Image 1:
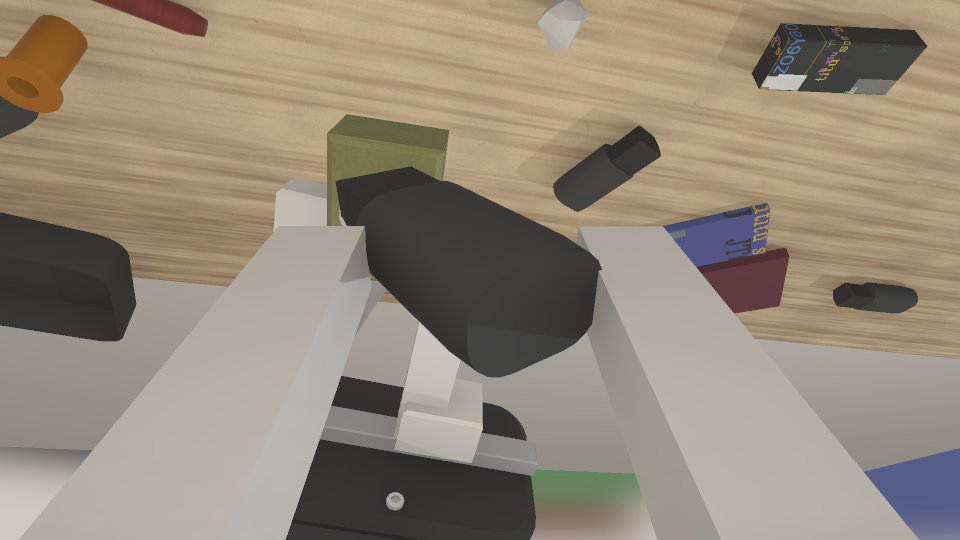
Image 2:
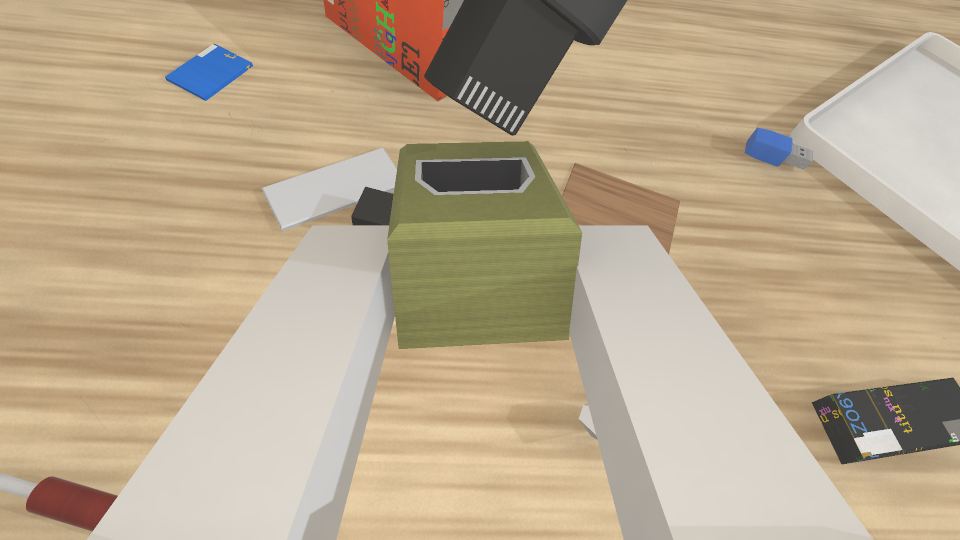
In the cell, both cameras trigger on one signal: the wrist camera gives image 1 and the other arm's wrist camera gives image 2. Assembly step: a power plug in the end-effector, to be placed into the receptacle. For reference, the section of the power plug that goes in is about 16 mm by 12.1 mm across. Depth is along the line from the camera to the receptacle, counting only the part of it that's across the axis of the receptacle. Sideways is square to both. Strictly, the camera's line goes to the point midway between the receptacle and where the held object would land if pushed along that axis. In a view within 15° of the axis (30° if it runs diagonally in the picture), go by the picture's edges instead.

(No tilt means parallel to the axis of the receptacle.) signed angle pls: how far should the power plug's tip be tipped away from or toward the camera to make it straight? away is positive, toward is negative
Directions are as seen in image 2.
+11°

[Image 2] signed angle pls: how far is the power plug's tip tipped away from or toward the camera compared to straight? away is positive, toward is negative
-11°

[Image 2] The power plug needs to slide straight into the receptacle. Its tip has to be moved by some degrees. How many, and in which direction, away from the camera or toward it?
11 degrees, away from the camera.

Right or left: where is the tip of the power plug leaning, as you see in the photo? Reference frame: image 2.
left

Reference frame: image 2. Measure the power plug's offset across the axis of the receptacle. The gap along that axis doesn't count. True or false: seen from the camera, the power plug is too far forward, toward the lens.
False
